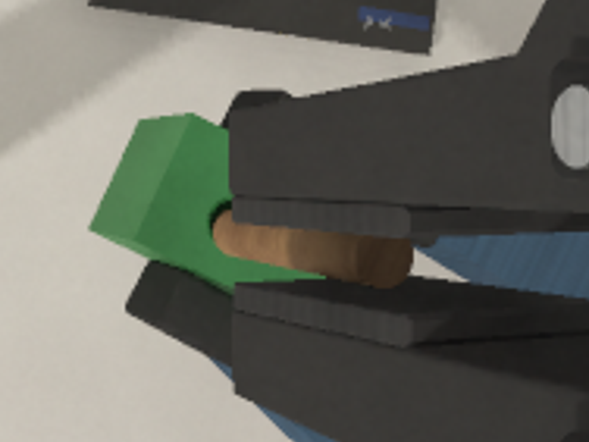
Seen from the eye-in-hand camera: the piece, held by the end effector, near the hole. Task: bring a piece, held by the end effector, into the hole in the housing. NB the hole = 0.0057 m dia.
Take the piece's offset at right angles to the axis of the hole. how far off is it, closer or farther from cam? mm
closer, 3.1 mm

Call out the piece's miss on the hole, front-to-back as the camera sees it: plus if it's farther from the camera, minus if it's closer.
-3.1 mm

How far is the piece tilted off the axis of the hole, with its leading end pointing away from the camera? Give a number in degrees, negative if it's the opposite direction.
0
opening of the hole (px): (233, 223)
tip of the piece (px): (235, 232)
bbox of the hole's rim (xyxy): [211, 200, 255, 246]
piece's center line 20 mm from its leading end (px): (292, 241)
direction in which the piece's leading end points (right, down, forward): [-0.24, 0.01, 0.97]
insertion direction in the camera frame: [-0.24, 0.01, 0.97]
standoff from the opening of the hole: 11.7 mm
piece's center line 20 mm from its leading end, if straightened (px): (292, 241)
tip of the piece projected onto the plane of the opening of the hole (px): (208, 228)
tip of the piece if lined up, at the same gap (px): (262, 227)
